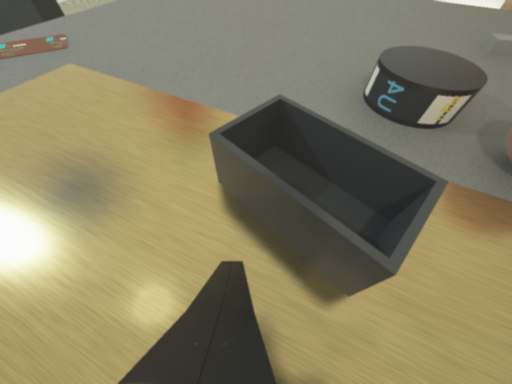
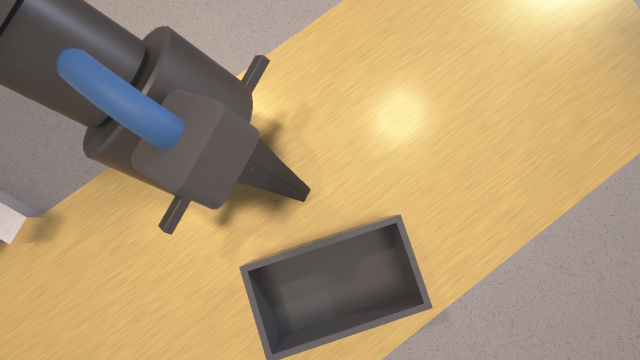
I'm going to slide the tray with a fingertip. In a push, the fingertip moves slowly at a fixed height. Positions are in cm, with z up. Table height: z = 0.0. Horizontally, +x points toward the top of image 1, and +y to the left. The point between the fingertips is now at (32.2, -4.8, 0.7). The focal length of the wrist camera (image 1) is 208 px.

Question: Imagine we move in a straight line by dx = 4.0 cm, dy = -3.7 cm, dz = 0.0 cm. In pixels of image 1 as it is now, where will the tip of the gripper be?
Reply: (296, 200)

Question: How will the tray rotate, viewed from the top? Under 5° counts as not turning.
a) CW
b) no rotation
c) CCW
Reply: b
